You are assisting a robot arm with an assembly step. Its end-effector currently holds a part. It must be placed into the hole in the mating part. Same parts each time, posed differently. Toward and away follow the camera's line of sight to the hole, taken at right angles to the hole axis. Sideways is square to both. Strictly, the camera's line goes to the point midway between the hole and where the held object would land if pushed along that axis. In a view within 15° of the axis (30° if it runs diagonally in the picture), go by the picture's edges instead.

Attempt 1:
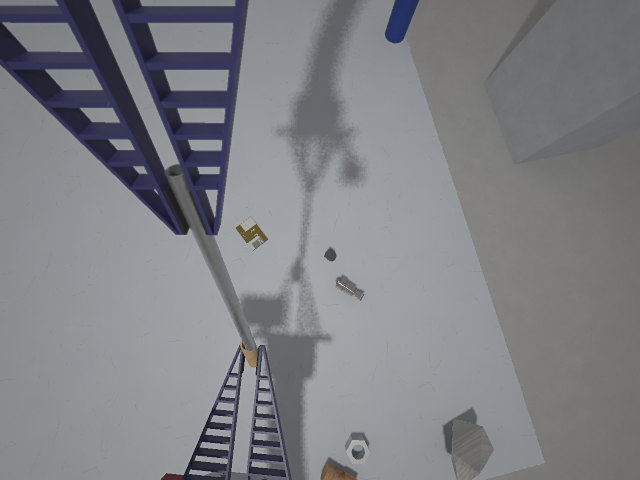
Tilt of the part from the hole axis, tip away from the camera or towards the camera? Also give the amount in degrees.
0°

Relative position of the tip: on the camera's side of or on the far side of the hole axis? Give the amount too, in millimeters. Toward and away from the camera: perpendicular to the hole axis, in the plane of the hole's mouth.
camera's side, 6.3 mm

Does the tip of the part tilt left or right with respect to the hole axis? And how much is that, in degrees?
0°

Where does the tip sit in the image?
(250, 345)

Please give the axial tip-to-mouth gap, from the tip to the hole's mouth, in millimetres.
9.2 mm

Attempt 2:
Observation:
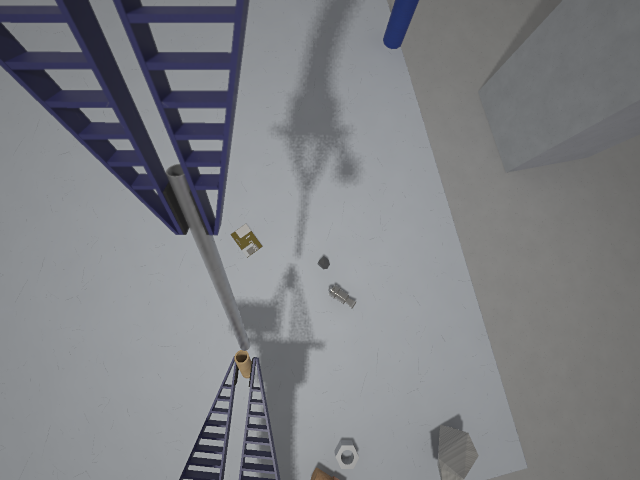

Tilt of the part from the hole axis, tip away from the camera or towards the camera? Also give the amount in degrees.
0°

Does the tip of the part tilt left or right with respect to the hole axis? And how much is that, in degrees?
0°

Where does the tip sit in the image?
(245, 345)

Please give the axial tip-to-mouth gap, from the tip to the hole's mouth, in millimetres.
23.8 mm

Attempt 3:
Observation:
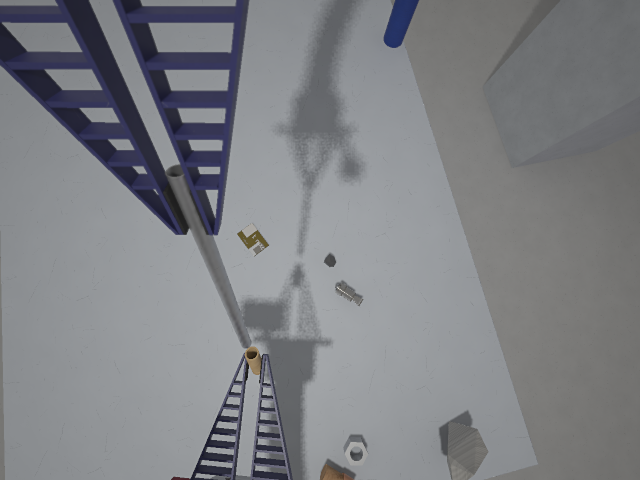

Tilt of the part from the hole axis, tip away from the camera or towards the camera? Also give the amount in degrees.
away, 1°

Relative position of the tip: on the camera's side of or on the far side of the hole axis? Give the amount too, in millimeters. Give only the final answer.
camera's side, 1.2 mm

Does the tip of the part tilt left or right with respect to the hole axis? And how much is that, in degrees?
left, 1°

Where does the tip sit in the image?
(246, 343)

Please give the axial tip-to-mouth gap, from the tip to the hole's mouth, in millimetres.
24.9 mm

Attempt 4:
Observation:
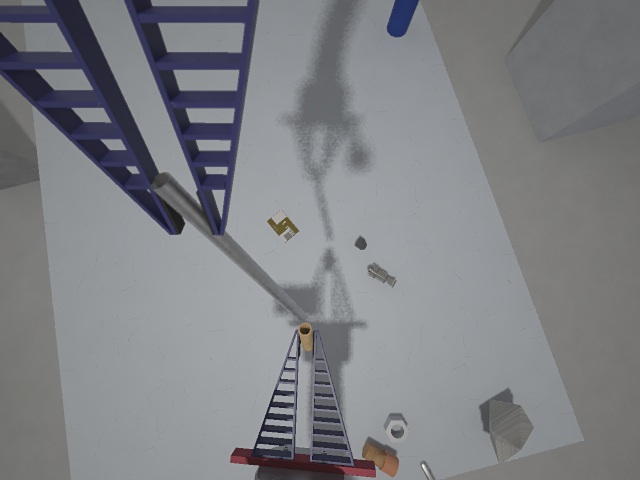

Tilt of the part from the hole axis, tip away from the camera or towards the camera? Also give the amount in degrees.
away, 4°

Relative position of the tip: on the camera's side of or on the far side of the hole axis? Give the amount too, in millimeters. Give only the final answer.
far side, 0.1 mm

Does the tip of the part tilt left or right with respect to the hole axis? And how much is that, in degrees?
right, 13°

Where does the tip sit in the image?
(302, 317)

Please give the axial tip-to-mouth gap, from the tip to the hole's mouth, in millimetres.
23.4 mm

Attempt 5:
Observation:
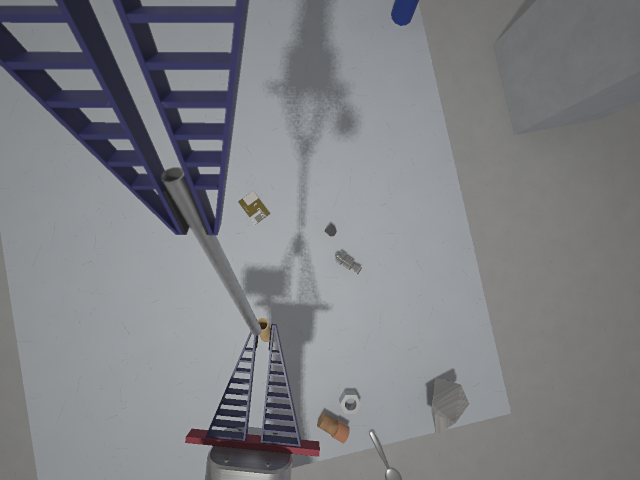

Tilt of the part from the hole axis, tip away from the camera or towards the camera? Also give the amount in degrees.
towards, 4°

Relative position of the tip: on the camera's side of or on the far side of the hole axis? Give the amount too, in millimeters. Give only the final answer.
camera's side, 10.6 mm

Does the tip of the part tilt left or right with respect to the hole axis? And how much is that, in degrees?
right, 1°

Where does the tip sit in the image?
(256, 330)

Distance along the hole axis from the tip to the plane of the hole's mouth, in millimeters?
Can't tell exactly from this far: probably 19 to 47 mm. A closer look would help.

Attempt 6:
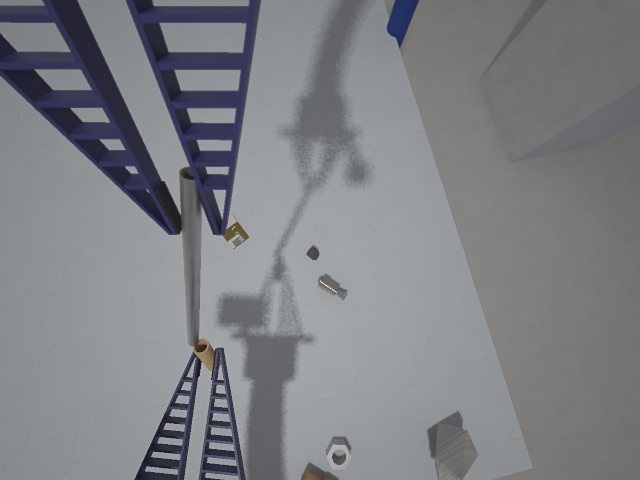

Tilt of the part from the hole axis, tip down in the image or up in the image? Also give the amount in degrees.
up, 1°

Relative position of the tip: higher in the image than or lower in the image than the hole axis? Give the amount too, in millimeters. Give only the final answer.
higher, 3.3 mm

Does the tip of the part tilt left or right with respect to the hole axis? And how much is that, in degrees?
left, 17°

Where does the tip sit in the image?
(193, 341)

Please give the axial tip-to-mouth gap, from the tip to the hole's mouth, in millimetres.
1.3 mm

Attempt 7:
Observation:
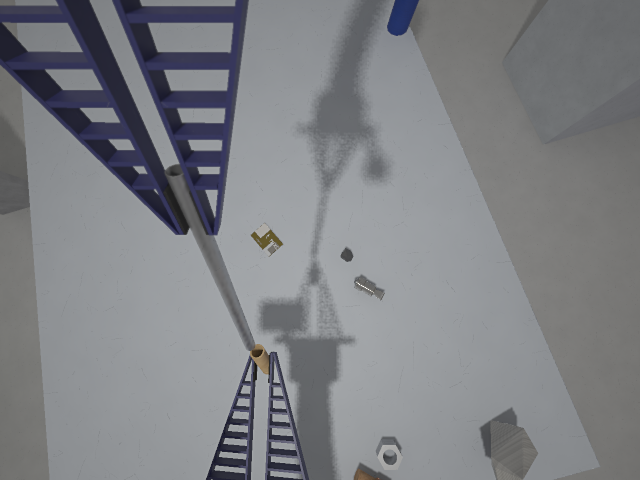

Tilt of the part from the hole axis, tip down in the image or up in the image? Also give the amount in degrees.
0°

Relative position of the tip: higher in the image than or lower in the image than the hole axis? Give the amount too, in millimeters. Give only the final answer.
higher, 0.2 mm

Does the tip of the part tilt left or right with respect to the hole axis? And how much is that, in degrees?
left, 7°

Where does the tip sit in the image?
(250, 345)

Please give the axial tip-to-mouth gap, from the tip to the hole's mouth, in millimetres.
11.2 mm
